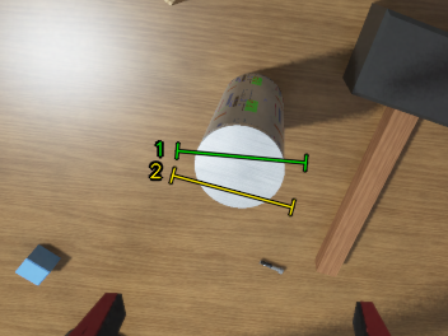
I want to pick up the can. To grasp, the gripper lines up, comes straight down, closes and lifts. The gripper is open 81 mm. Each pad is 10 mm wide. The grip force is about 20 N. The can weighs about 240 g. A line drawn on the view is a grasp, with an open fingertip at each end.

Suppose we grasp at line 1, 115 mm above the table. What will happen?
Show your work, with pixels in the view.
Open fingertips: (177, 150) and (305, 162)
Way in: clear.
The fingers overlap it by 19 mm from their tips.
Width at the pads: 52 mm
Once gripped, the pads press on it head-on.
Weight: about 240 g
Center of mass: (247, 130), 1 mm horizontally from the middle of where it's gripped
The pads can hold that.
Answer: It's held firmly, and lifts cleanly.
